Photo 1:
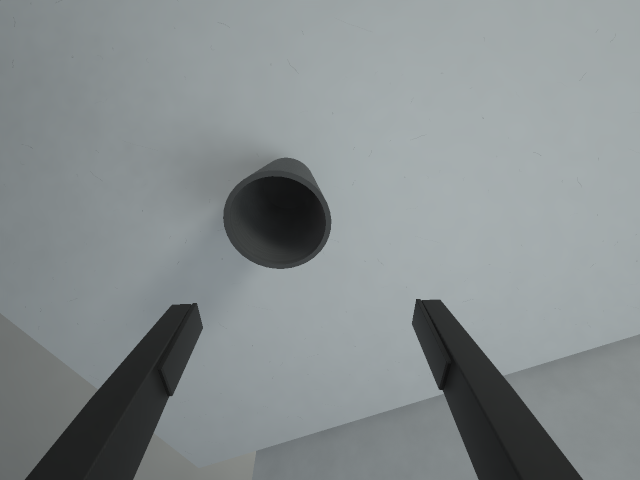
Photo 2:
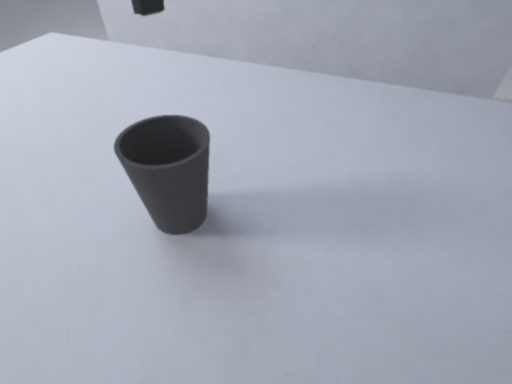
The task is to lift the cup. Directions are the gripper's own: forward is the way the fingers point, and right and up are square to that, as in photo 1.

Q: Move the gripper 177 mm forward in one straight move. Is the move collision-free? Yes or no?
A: No

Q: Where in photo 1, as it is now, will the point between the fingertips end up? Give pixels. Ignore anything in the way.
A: (310, 179)

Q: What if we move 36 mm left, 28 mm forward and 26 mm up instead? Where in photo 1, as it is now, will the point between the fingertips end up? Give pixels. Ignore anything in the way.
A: (220, 221)

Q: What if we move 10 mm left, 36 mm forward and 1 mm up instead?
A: (287, 261)
